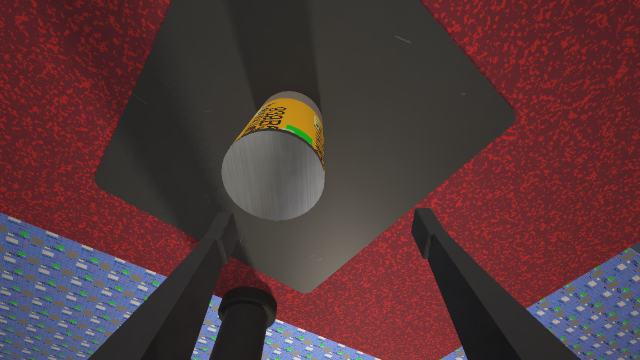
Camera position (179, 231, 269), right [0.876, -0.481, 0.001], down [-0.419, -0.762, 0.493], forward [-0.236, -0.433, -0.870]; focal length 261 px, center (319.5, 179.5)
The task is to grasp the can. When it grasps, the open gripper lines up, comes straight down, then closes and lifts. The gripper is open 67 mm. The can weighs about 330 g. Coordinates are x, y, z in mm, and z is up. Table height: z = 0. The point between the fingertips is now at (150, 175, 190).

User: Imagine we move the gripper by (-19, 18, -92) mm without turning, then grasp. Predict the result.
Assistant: It slips out as the fingers close.
